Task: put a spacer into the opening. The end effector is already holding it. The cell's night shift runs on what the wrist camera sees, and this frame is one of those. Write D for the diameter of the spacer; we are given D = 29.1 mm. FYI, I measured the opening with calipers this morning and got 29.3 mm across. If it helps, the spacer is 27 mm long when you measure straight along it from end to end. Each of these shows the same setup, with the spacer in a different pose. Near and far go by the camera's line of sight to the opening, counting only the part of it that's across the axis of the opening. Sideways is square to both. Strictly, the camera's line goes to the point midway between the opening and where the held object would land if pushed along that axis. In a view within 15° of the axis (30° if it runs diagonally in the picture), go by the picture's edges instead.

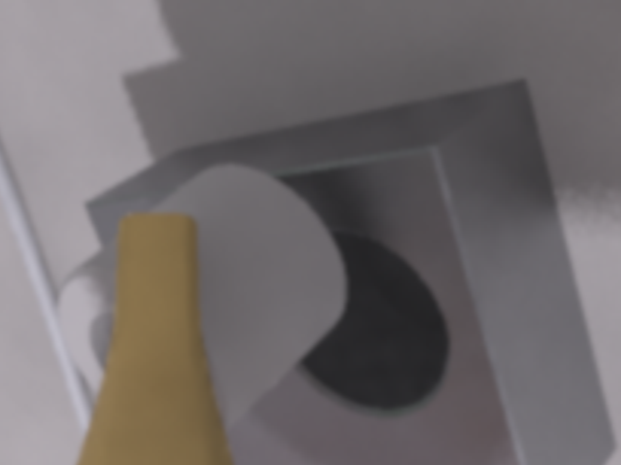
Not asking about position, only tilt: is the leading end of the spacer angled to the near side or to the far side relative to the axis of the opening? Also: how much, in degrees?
6° to the near side
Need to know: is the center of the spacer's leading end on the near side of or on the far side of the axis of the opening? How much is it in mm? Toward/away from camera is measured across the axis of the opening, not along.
0.8 mm to the far side
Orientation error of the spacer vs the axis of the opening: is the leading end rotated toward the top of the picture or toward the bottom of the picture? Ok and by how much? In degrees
4° up
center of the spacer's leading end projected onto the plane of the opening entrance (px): (279, 241)

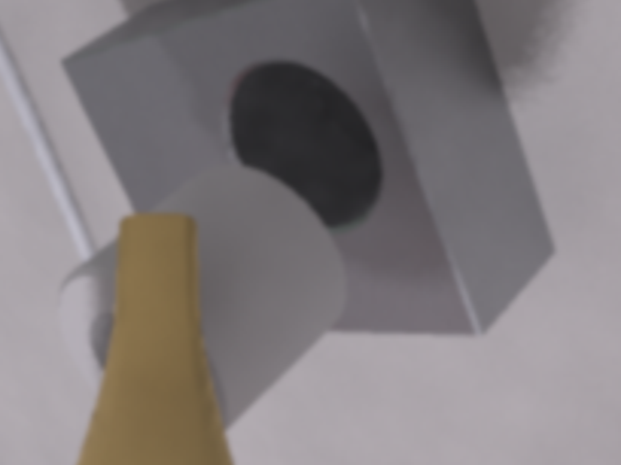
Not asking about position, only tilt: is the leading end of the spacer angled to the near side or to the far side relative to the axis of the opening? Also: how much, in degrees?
0°
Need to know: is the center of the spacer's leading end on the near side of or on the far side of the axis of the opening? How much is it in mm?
5.8 mm to the near side
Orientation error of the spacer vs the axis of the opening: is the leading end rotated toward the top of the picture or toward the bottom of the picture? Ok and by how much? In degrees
0°
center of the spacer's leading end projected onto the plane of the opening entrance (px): (352, 174)

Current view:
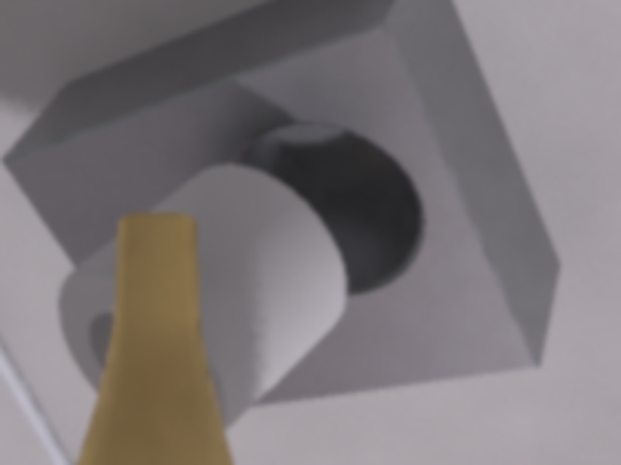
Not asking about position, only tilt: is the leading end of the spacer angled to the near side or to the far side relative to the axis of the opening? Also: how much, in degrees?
7° to the near side
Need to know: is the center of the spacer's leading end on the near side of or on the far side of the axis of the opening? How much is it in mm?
2.9 mm to the far side
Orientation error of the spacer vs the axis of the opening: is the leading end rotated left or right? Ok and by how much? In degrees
17° right
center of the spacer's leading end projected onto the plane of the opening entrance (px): (281, 213)

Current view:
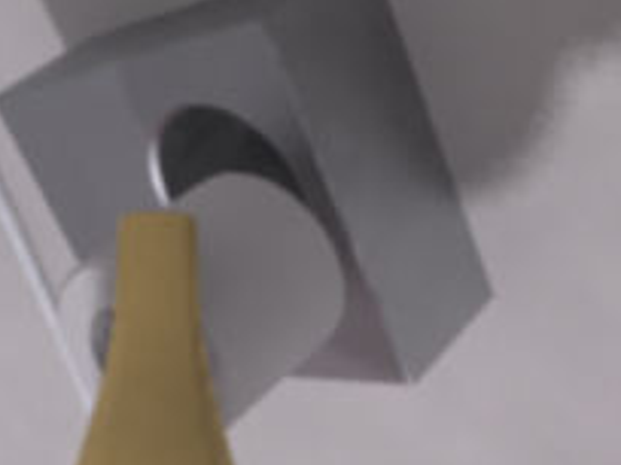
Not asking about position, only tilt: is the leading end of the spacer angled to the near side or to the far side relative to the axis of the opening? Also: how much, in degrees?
5° to the far side
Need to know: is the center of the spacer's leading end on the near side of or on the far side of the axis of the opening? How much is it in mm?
7.4 mm to the near side
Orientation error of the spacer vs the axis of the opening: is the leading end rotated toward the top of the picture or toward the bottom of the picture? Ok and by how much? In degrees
3° down
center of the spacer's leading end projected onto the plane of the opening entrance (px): (296, 231)

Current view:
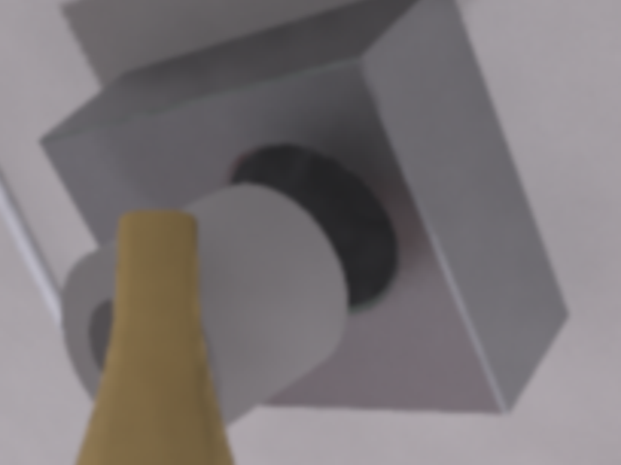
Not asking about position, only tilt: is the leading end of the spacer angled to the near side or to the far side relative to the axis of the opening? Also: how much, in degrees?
6° to the far side
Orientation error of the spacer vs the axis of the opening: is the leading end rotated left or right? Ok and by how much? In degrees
13° right
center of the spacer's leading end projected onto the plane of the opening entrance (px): (306, 233)

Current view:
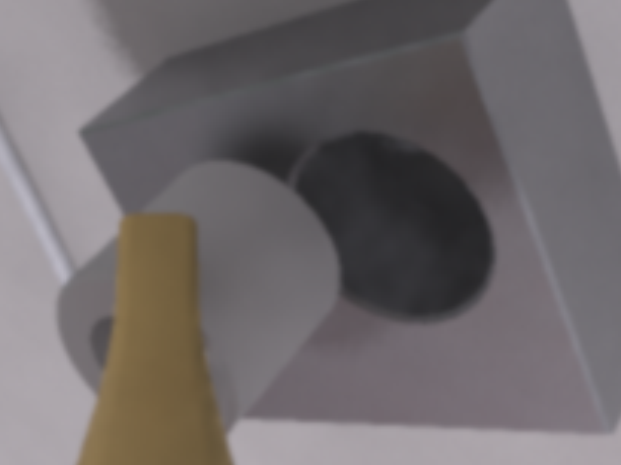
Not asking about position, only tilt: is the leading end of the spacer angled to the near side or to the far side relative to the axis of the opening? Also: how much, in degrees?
0°
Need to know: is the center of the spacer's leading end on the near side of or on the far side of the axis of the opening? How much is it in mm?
14.2 mm to the far side
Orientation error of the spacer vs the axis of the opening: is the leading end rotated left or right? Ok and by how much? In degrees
0°
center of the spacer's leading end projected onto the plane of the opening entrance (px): (270, 227)

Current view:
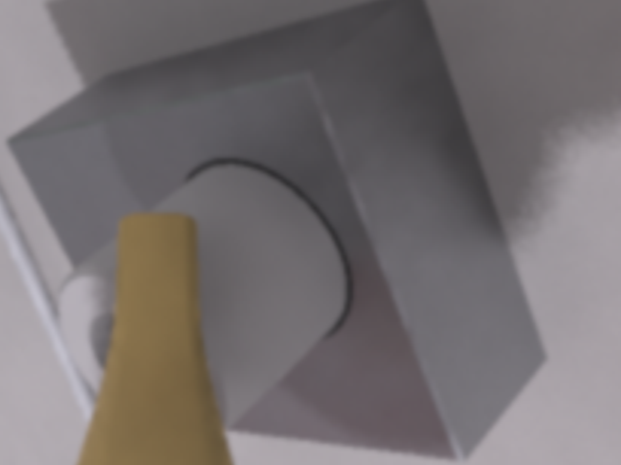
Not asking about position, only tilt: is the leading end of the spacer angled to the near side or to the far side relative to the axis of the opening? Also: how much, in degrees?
0°
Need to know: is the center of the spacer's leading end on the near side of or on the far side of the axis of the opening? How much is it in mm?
0.0 mm
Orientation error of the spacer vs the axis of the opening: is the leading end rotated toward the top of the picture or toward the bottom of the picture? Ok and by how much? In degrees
0°
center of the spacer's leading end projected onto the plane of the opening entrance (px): (260, 254)

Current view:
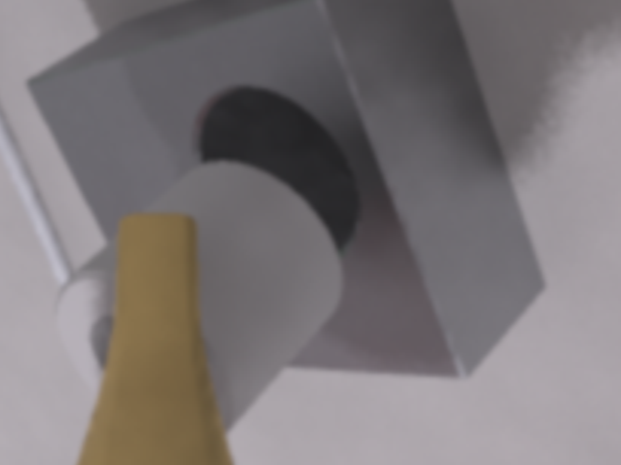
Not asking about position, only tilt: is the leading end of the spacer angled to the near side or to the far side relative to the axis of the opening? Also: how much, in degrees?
2° to the far side
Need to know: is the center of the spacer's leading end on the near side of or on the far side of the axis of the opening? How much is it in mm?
0.8 mm to the near side
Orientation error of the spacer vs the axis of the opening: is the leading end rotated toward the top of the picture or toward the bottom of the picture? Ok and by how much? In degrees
3° up
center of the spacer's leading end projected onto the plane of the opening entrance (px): (300, 210)
